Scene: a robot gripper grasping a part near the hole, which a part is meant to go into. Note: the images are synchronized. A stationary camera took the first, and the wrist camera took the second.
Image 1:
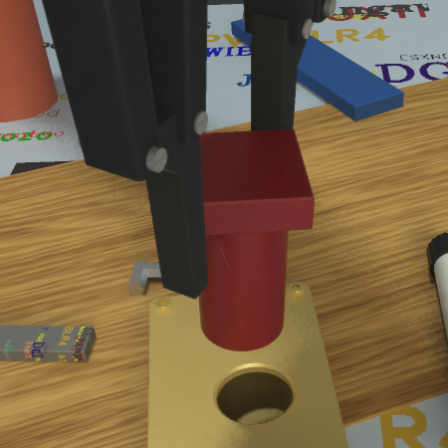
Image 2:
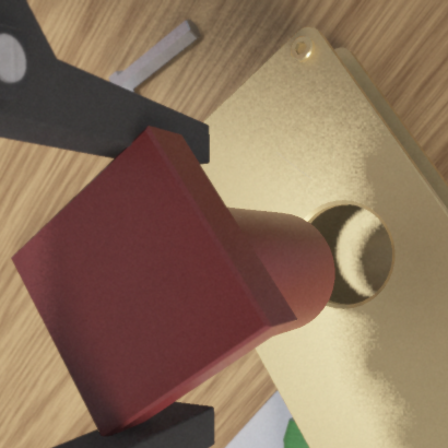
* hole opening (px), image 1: (254, 392)
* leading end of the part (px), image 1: (242, 321)
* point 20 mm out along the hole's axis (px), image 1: (250, 349)
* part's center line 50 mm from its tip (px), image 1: (241, 177)
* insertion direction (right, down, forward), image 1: [0.05, 0.72, 0.69]
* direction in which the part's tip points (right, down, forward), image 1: [-0.03, 0.69, 0.72]
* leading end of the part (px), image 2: (276, 272)
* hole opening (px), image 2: (340, 254)
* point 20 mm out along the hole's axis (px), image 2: (306, 255)
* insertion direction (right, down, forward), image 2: [0.58, -0.02, 0.81]
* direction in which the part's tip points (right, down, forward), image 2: [0.51, -0.03, 0.86]
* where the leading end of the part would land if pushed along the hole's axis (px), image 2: (341, 267)
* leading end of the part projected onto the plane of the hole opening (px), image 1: (250, 399)

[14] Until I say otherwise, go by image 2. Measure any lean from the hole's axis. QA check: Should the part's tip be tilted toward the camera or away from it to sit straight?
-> The tip should be tilted 5° toward the camera.

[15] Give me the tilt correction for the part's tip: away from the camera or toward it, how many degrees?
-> Toward the camera, 5°

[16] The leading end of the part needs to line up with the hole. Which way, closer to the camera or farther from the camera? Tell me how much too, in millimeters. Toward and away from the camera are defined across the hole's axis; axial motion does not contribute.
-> 0 mm

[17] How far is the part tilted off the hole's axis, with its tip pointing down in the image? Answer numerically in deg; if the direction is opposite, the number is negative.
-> -1

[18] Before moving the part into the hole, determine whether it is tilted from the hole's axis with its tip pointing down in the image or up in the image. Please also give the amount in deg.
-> up, 1°

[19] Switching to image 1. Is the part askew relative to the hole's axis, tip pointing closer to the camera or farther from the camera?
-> farther
